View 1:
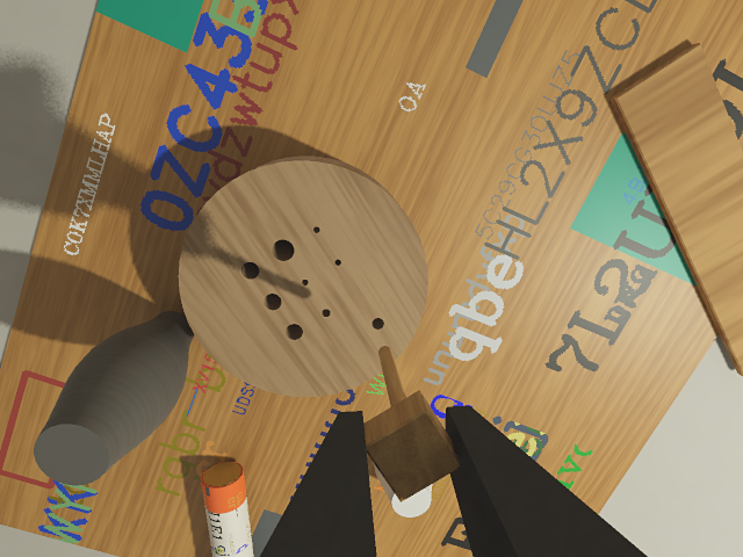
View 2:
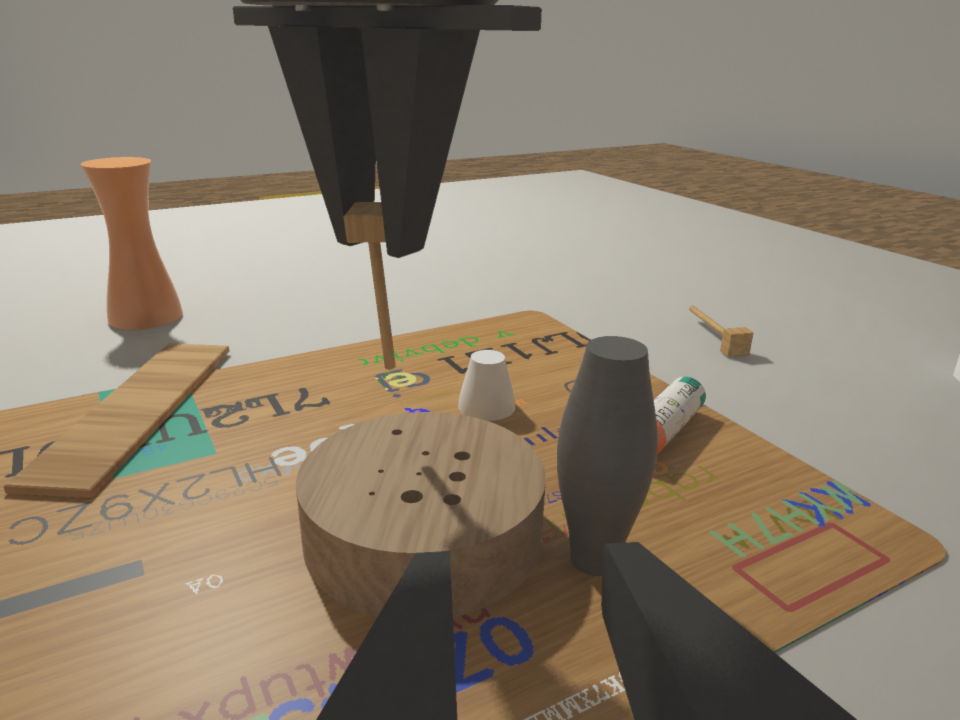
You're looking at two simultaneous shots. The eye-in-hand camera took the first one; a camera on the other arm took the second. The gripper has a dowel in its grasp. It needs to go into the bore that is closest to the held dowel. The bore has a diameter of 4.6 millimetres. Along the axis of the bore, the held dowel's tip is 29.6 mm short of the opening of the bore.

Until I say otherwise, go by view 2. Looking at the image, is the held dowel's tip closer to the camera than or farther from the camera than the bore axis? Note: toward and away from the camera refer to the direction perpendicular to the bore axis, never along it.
Closer

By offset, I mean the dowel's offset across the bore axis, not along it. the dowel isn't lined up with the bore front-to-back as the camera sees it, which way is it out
forward, toward the camera

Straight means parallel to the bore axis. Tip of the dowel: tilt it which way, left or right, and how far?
4.3° to the left

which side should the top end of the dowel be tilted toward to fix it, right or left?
right

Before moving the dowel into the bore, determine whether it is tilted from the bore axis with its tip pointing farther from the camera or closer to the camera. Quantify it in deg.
Farther, 4.4 deg
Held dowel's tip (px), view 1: (384, 352)
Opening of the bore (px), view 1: (378, 323)
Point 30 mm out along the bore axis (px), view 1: (385, 359)
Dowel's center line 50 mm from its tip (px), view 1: (405, 427)
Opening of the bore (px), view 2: (396, 432)
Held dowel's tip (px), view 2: (390, 367)
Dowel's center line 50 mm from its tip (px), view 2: (374, 242)
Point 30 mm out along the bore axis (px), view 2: (394, 364)
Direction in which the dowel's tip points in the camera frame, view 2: [0.05, 0.87, 0.49]
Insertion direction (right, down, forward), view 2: [-0.02, 0.91, 0.42]
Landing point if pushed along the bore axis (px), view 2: (393, 434)
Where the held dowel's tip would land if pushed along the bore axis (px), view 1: (377, 317)

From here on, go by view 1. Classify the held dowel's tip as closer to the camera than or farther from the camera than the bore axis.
Closer

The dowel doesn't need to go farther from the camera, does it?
Yes, it does.
